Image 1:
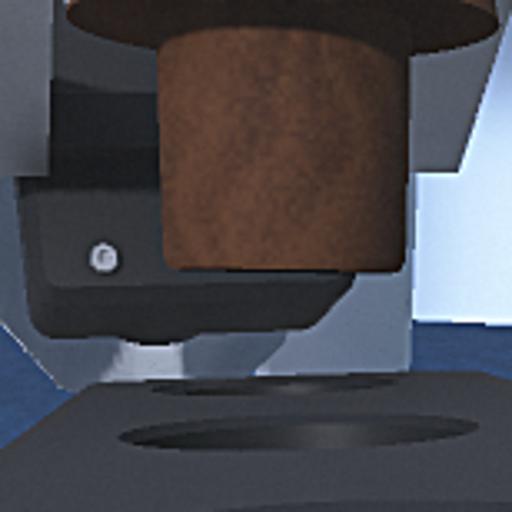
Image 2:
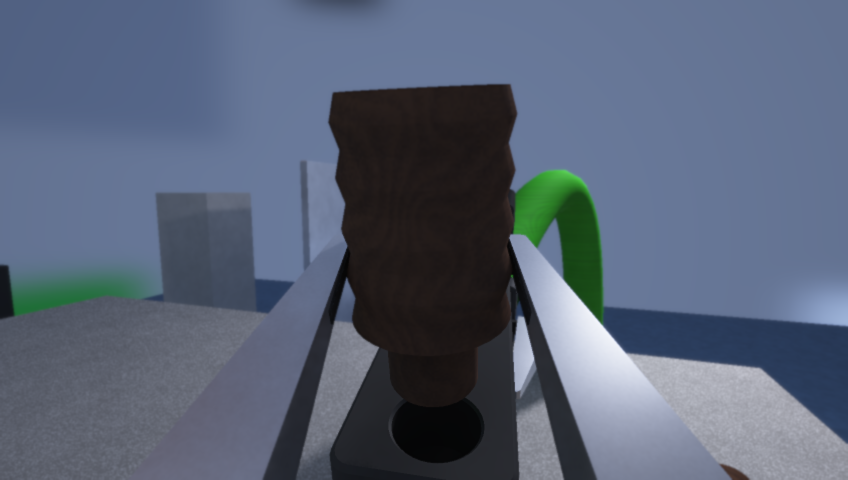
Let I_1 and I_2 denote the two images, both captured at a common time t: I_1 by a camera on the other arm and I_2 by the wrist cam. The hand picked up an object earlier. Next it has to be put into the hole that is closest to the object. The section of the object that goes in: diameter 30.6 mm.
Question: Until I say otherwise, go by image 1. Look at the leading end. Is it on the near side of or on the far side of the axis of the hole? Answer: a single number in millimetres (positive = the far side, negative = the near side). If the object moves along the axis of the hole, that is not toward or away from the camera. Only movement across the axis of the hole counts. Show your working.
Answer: Image 1: leading end at [285, 271], hole at [274, 385]
Image 2: leading end at [434, 376], hole at [436, 422]
Let g be the gap along the axis, d the offset away from image 1's camera, and s the offset to the right in image 1
s ≈ 2.0 mm
In image 1 it looks 13.8 mm out along the axis: 1.0 g + 0.07 d = 13.8
In image 2 it looks 14.5 mm out along the axis: 0.72 g - 0.69 d + 0.13 s = 14.5
Solving: g = 14.2 mm, d = -5.8 mm
=> -5.8

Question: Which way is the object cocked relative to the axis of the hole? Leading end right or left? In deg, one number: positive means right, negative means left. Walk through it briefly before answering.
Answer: Leading end at [285, 271]
20 mm back along its center line: [284, 94]
If it were straight, that would be at [277, 94]
The difference has a component of 6.7 px right
At about 8.24 px/mm, that's 6.7 / 8.24 = 0.8 mm
Its back end leans asin(0.8 / 20) = 2° that way, so its leading end points left
=> -2
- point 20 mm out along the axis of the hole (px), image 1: [267, 223]
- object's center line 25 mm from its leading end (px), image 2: [431, 314]
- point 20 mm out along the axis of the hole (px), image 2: [436, 374]
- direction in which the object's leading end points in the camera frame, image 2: [0.04, 0.94, 0.34]
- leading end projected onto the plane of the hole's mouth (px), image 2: [433, 409]
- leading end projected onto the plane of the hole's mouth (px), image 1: [289, 388]
